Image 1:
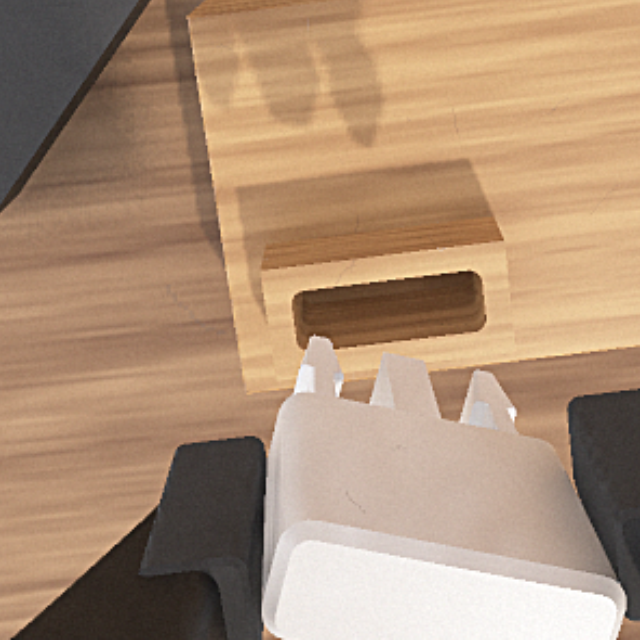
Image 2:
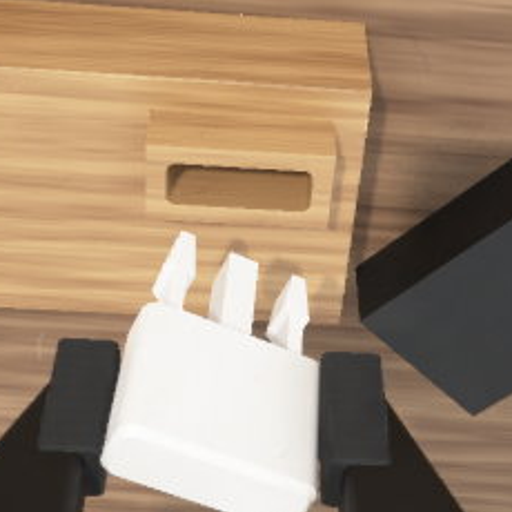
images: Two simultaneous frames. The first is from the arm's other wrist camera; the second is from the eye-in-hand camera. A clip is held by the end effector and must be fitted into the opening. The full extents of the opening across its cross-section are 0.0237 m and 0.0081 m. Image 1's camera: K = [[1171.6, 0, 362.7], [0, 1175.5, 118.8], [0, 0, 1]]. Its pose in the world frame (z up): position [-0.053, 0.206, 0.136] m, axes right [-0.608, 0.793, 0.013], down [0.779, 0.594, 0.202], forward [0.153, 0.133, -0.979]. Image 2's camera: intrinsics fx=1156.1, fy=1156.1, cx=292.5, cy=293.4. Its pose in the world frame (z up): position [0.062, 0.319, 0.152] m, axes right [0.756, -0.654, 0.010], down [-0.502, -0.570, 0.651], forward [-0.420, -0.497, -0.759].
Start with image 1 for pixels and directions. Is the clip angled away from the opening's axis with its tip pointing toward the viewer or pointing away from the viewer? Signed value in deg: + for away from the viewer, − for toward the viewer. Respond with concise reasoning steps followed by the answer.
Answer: Tip at (395, 383)
30 mm back along its center line: (429, 535)
If it were straight, that would be at (410, 539)
The difference has a component of 2.5 px toward the viewer
At about 11.21 px/mm, that's 2.5 / 11.21 = 0.2 mm
Its rear end leans asin(0.2 / 30) = 0° that way
=> 0
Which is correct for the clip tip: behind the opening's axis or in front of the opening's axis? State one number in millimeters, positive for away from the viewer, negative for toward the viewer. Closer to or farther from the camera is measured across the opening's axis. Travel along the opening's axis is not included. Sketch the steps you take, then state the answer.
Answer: Image 1: tip at (395, 383), opening at (389, 311)
Image 2: tip at (235, 270), opening at (238, 188)
Let g be the gap along the axis, d the offset away from image 1's camera, and s the offset to the right in image 1
s ≈ 0.0 mm
In image 1 it looks 7.5 mm out along the axis: 0.36 g + 0.93 d = 7.5
In image 2 it looks 12.2 mm out along the axis: 0.58 g - 0.81 d - 0.03 s = 12.2
Solving: g = 21.0 mm, d = -0.1 mm
=> -0.1
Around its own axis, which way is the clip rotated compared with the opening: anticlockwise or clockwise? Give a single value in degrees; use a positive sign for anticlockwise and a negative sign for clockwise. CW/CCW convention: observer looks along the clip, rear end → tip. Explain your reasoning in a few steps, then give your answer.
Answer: Across its tip, its midline runs from (303, 364) to (486, 402)
Matched to the opening, that would run from (301, 396) to (488, 369)
So it's rolled about 21° clockwise
=> -21
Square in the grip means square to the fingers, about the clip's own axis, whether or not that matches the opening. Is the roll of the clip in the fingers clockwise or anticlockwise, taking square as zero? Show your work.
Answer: Across its tip, its midline runs from (303, 364) to (486, 402)
Square in the fingers, that would run from (301, 396) to (488, 369)
So it's rolled about 21° clockwise
=> Clockwise
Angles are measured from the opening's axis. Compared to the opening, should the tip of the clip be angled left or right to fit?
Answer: Right.
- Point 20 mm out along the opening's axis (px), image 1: (395, 379)
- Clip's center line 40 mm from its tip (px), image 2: (209, 479)
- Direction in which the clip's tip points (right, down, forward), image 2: [0.04, -0.65, 0.76]
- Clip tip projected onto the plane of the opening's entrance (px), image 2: (239, 188)
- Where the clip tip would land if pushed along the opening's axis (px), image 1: (388, 311)
